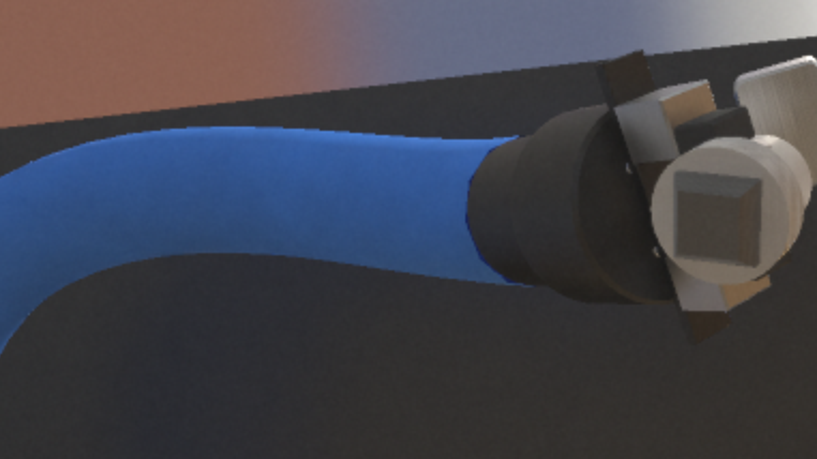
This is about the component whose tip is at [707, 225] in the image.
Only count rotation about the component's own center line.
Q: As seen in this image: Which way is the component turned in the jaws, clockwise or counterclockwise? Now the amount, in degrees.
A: Clockwise, 19°
